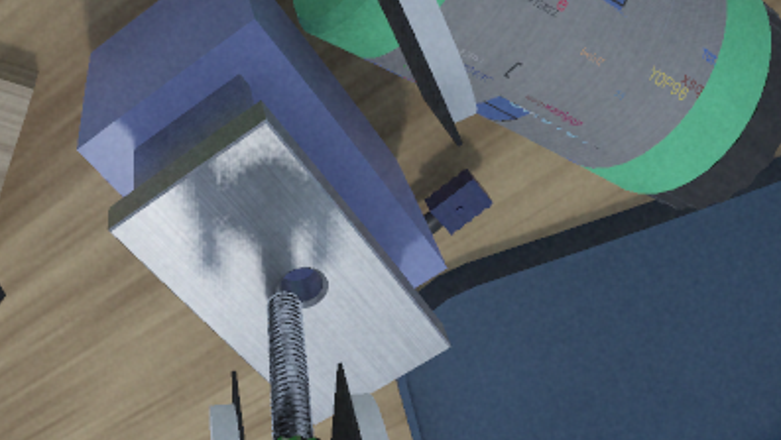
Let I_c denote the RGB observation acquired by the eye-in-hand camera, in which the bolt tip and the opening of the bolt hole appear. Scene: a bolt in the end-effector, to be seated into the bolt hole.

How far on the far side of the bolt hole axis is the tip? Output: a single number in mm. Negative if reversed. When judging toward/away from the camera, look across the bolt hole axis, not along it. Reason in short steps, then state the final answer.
Tip at (284, 304), bolt hole at (302, 288)
Gap along the axis ≈ 1.6 mm
Pushed straight in, it lands at (282, 298)
Its miss has a component of 5.3 px to the far side
Scale that way ≈ 4.64 px/mm
Offset = 5.3 / 4.64 = 1.1 mm
Final answer: 1.1

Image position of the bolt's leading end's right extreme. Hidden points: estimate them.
(301, 301)

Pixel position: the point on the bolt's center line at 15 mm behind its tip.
(288, 366)

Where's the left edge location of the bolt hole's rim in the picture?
(281, 293)

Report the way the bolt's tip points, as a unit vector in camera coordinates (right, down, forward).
[0.02, -0.58, 0.82]

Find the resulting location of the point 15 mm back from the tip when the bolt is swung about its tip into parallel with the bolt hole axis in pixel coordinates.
(296, 365)
